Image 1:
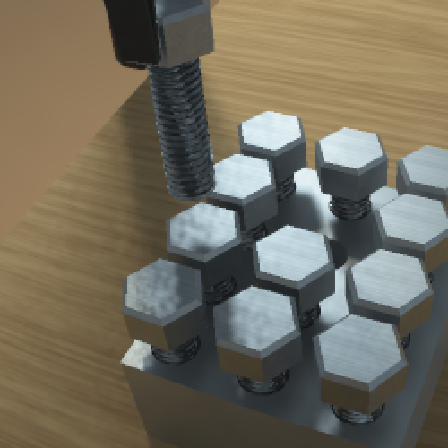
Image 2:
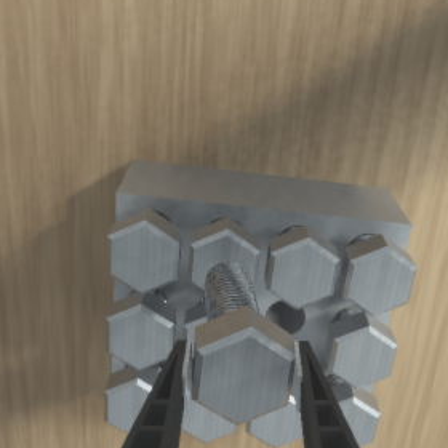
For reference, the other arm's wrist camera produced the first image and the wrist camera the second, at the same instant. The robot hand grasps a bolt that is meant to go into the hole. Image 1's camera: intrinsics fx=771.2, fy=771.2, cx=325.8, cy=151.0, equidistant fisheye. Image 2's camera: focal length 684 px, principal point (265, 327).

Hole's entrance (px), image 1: (325, 254)
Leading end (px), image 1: (192, 187)
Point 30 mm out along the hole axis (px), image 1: (323, 194)
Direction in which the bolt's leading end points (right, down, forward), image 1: [0.03, 0.83, 0.56]
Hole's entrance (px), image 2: (285, 318)
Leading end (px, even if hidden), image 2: (227, 282)
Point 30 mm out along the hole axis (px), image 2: (290, 354)
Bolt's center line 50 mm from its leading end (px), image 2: (239, 353)
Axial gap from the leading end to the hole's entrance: 45.6 mm
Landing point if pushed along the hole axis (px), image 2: (228, 233)
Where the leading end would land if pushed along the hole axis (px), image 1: (208, 281)

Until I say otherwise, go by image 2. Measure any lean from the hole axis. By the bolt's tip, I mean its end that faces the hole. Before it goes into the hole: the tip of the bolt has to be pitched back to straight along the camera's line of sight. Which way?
Toward the lens

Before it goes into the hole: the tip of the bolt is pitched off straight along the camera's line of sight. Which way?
Away from the lens

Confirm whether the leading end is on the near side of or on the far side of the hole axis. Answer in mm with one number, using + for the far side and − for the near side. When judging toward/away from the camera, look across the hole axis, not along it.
-39.0

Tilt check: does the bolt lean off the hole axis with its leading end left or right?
Left

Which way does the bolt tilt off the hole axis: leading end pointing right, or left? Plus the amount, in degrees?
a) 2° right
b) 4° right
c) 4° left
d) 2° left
c

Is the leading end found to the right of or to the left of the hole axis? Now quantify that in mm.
Left, 20.2 mm
